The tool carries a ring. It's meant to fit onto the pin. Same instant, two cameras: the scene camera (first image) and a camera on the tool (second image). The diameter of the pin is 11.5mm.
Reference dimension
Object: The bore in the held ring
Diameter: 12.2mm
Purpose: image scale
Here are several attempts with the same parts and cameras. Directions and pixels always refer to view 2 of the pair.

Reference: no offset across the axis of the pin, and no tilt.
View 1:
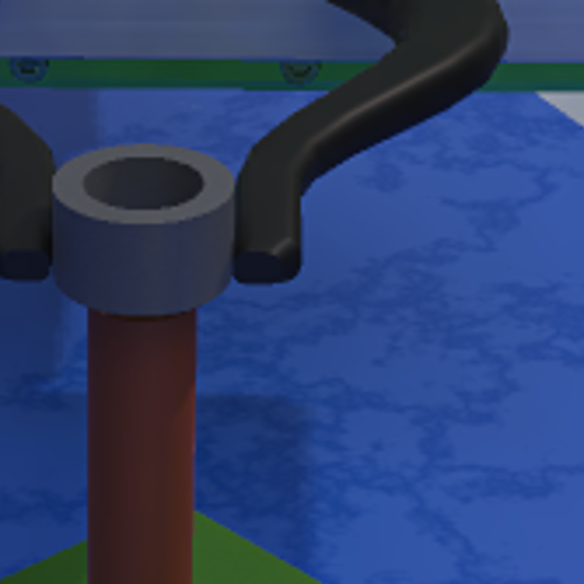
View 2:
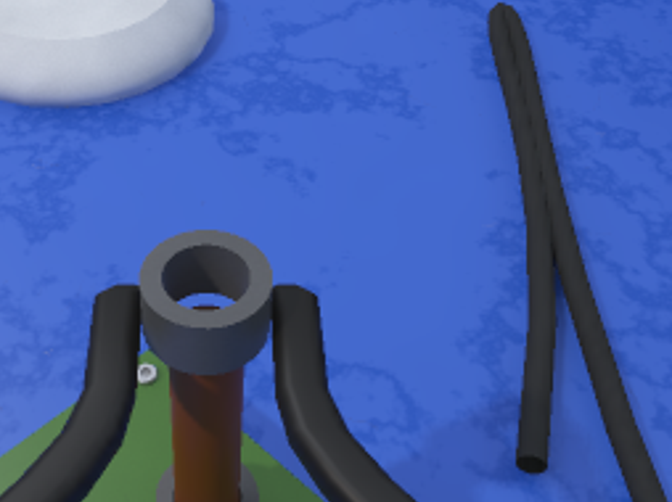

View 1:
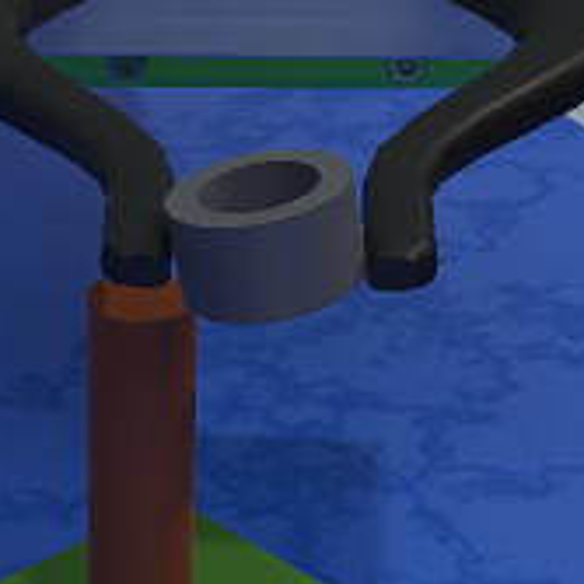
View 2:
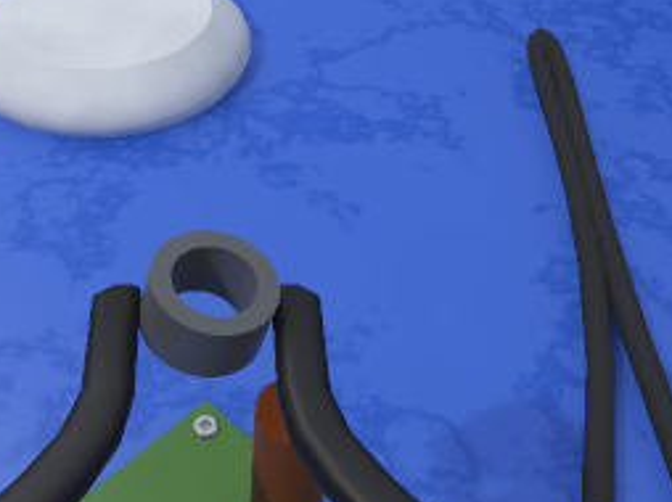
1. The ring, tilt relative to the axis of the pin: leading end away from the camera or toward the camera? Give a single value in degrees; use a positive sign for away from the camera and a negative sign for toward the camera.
3
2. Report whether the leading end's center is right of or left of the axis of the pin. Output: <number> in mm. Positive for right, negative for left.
-14
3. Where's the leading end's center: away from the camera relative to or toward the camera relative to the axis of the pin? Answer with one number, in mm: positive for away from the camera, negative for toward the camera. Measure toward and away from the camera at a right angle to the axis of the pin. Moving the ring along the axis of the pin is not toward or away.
9
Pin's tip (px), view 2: [295, 410]
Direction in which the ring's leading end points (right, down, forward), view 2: [-0.19, 0.69, 0.70]
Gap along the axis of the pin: 7 mm
